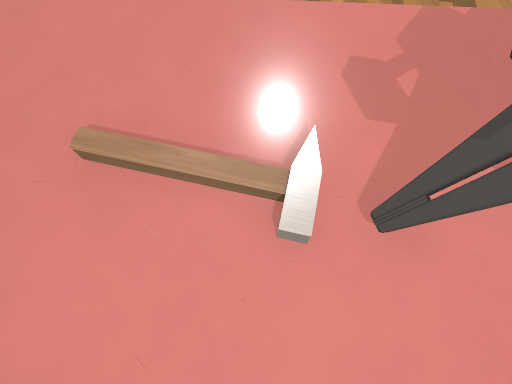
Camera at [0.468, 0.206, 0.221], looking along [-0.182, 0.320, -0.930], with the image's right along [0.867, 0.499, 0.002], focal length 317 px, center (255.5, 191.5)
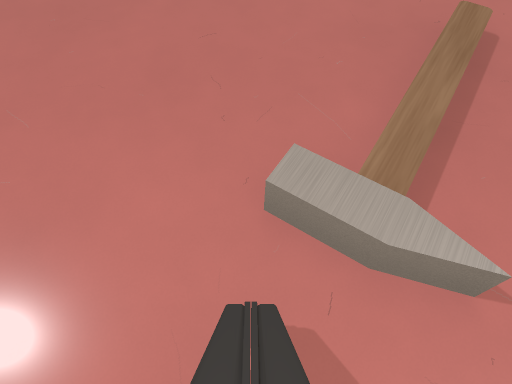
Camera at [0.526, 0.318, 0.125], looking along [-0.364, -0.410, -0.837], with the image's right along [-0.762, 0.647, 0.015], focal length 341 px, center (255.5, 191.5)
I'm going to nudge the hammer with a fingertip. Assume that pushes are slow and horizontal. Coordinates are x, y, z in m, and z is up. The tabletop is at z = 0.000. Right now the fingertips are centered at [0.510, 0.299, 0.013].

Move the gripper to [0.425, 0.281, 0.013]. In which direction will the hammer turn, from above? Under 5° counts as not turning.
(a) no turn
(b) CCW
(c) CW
c
